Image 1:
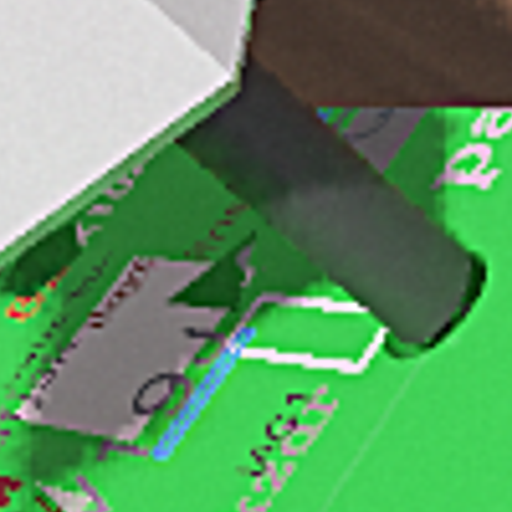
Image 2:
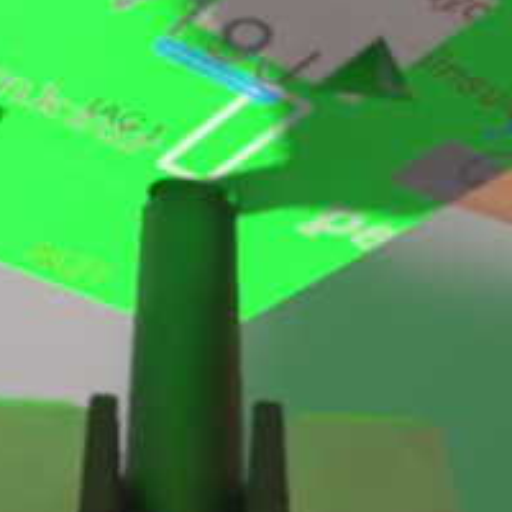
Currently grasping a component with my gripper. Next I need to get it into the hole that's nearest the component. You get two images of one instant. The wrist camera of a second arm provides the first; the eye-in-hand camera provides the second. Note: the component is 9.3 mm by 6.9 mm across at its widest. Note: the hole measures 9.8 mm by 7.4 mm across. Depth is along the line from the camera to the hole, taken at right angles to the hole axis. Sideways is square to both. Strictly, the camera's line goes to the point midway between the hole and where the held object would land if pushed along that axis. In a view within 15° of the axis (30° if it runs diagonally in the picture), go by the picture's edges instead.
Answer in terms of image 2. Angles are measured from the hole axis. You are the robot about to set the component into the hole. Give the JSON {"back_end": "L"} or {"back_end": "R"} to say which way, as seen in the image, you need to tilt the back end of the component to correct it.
{"back_end": "L"}
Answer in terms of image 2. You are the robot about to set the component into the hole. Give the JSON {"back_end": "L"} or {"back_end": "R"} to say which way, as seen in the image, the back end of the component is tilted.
{"back_end": "R"}
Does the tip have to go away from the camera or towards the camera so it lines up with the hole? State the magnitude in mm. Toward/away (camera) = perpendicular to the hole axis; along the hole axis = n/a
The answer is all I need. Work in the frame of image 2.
Towards, 0.6 mm
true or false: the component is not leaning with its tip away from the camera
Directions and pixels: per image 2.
false
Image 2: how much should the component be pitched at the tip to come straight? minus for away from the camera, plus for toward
+10°
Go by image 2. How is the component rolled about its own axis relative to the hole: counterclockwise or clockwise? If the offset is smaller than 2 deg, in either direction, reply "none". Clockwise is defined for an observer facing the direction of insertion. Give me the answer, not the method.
Counterclockwise
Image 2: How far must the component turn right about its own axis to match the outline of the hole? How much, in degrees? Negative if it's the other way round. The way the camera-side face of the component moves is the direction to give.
35
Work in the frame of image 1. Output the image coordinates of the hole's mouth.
[435, 304]
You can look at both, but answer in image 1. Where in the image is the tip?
[437, 298]
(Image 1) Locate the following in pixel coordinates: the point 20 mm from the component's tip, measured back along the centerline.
[232, 114]
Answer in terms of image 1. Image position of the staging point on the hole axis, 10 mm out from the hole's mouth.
[356, 205]
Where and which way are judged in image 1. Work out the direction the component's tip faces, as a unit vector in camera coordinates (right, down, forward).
[0.68, 0.65, 0.34]
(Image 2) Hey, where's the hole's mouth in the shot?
[193, 201]
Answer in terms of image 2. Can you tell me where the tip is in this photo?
[189, 210]
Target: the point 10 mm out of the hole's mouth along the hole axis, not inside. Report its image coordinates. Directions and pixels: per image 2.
[188, 296]
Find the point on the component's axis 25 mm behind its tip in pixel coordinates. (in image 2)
[184, 451]
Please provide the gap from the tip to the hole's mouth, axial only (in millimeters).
0.7 mm
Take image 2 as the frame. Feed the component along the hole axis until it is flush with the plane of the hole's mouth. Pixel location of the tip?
[189, 204]
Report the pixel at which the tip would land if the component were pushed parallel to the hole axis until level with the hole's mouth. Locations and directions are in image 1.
[442, 305]
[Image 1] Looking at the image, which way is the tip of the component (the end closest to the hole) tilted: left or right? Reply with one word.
right
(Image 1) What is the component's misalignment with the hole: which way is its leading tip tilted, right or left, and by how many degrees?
Right, 8 degrees
